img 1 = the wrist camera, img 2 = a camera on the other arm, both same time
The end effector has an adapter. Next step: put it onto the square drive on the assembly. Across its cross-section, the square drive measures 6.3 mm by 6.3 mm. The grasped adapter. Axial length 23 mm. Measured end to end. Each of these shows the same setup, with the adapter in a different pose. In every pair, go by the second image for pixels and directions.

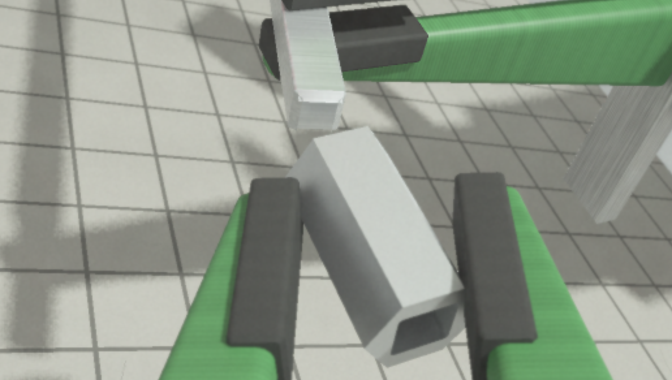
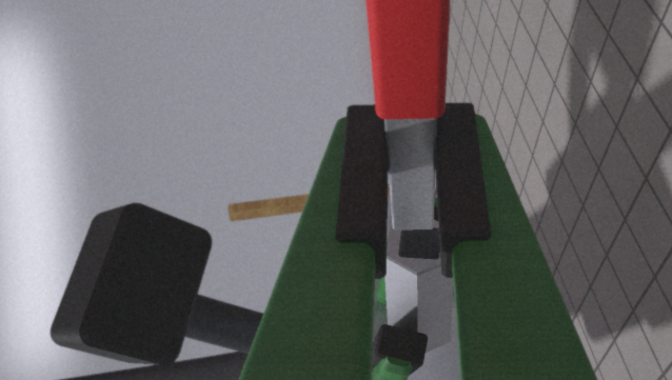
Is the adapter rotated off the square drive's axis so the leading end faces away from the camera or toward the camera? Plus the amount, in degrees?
Away, 15 deg
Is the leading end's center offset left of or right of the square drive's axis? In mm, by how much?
Right, 1.2 mm
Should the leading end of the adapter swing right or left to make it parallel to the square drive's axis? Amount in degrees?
0 deg
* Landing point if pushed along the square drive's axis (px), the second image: (420, 222)

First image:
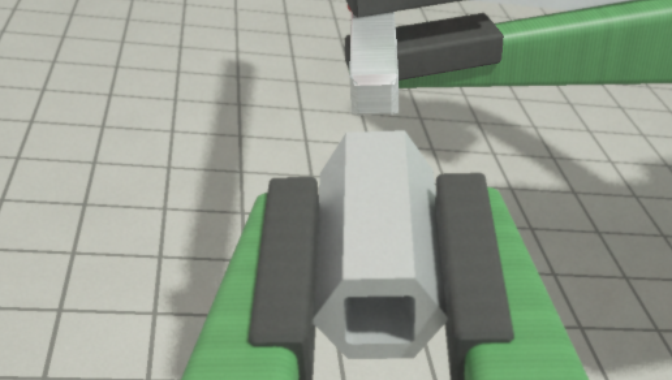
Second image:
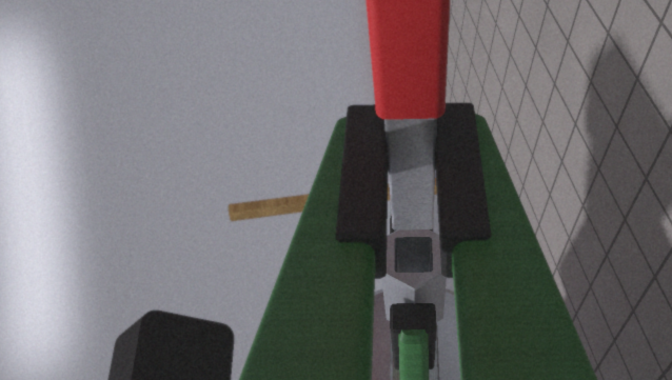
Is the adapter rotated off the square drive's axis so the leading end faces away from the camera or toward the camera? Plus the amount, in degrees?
0 deg
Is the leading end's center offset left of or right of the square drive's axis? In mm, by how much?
0.0 mm
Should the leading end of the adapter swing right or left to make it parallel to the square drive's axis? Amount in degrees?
0 deg
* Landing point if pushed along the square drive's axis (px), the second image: (412, 214)

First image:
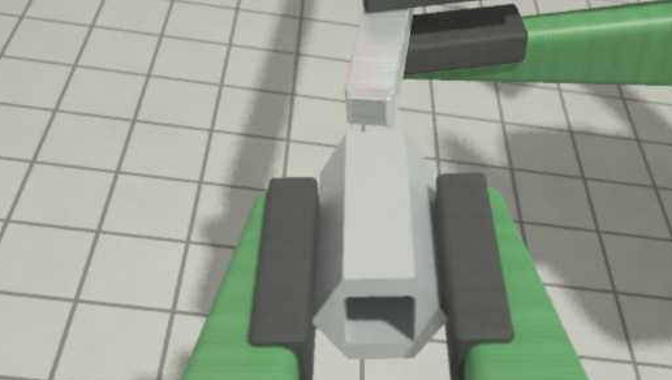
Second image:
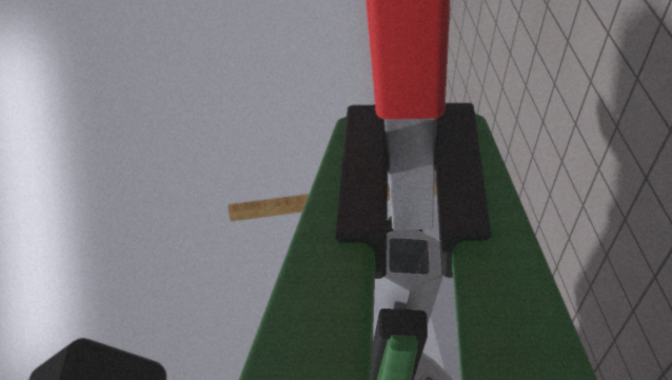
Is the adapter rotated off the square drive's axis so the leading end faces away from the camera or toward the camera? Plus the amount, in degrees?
Away, 8 deg
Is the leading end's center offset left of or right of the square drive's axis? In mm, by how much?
Left, 0.8 mm
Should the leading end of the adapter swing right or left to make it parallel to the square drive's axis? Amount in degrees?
Left, 9 deg
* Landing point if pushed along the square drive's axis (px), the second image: (408, 227)

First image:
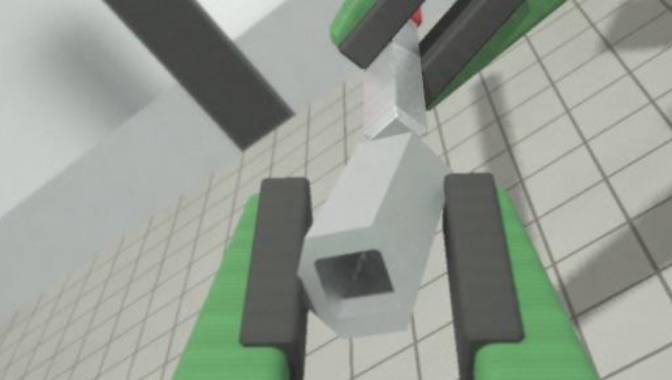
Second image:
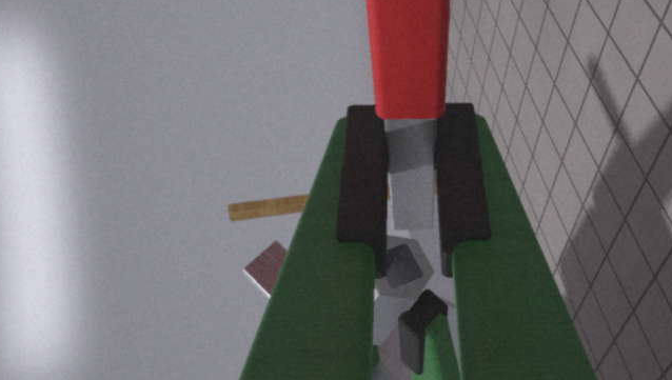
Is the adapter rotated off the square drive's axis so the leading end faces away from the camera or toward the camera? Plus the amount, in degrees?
Away, 1 deg
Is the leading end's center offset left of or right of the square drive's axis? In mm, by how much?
Left, 2.6 mm
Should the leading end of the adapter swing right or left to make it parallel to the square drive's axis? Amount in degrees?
Left, 18 deg
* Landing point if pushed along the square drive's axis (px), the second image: (396, 229)
